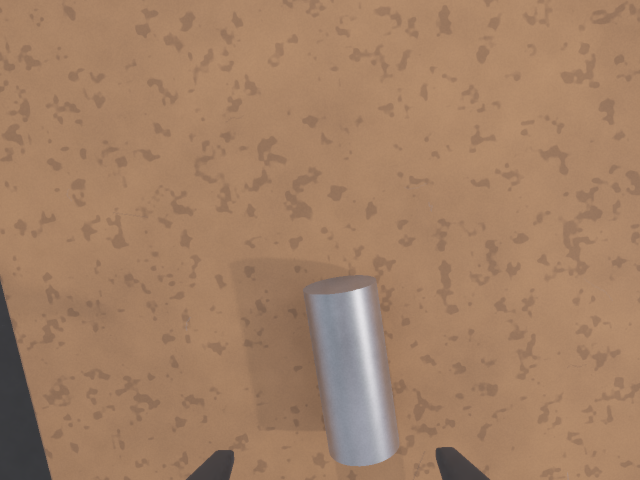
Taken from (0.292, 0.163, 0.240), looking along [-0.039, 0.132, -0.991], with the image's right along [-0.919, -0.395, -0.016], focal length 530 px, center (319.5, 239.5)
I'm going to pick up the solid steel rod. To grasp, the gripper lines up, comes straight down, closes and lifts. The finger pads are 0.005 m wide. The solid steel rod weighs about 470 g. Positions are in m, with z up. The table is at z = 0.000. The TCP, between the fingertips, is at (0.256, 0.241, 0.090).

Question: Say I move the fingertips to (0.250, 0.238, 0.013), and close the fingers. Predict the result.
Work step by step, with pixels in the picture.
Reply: Open fingertips: (279, 362) and (416, 360)
Their height above the table: 0.013 m
Way in: clear.
The fingers overlap it by 0.019 m from their tips.
Width at the pads: 0.032 m
Once gripped, the pads press on it about 5° from head-on.
Weight: about 470 g
Center of mass: (351, 366), 0.002 m horizontally from the middle of where it's gripped
The pads can hold that.
Answer: It's held firmly, and lifts cleanly.
